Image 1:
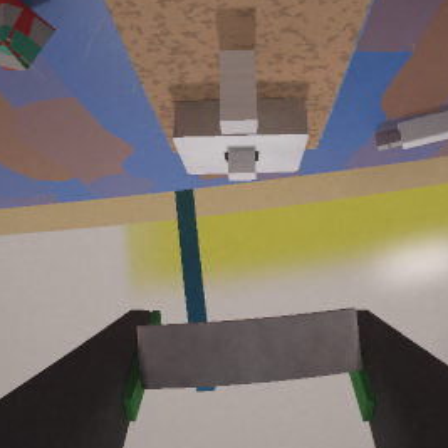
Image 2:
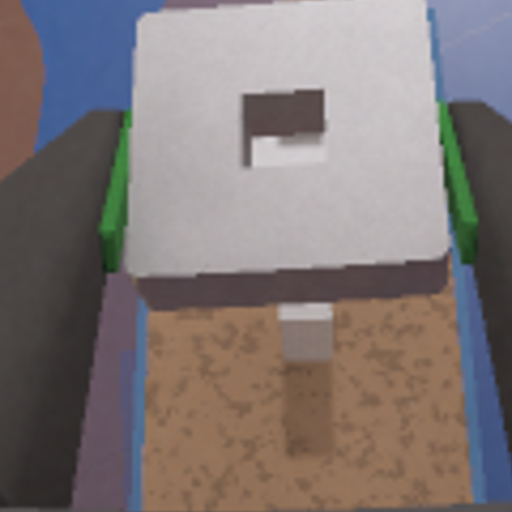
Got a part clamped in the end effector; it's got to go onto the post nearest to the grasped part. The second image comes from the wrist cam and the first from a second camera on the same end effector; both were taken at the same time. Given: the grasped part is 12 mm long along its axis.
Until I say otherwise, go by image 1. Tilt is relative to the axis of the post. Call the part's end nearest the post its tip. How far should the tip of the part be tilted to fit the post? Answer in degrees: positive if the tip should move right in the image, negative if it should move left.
+3.5°
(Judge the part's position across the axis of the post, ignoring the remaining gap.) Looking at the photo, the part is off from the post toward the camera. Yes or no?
Yes
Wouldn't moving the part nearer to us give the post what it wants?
No
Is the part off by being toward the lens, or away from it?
Toward the lens, 1.4 mm.
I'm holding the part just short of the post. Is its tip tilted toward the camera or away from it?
Away from the camera.
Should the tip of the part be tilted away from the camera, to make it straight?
No
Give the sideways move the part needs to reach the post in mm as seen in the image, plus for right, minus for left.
-0.8 mm
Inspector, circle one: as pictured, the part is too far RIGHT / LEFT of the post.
Right
